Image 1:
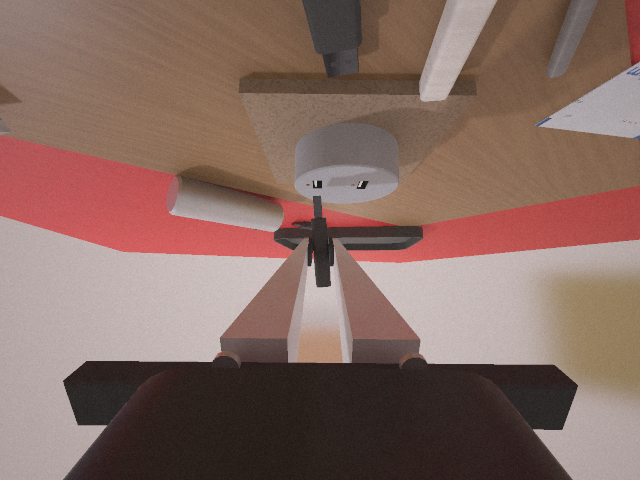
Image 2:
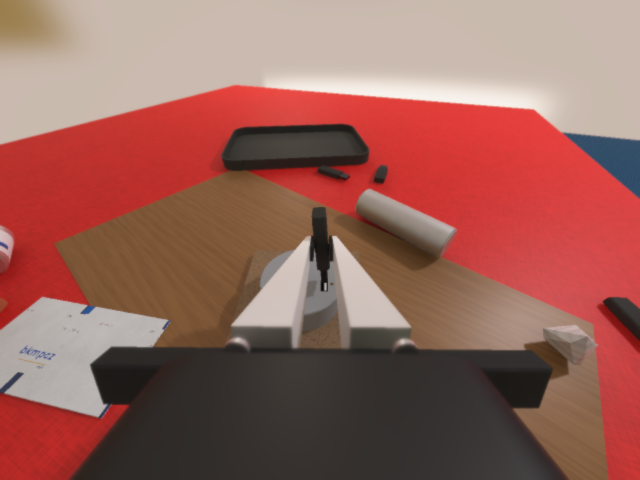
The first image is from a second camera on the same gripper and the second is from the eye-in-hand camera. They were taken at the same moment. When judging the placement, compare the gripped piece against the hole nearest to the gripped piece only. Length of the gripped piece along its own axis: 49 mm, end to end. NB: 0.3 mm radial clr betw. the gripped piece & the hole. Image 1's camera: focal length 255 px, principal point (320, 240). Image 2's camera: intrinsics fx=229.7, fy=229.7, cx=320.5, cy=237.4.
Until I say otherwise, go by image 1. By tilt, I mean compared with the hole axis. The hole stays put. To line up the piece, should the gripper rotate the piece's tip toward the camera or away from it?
Rotate the tip 11° away from the camera.
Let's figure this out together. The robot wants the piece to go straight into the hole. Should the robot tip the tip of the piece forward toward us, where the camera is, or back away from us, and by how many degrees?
Back away from us, 11 degrees.
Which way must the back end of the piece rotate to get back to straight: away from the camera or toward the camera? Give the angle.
Toward the camera, 11°
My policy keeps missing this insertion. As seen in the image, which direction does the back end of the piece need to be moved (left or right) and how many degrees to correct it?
Left, 5 degrees
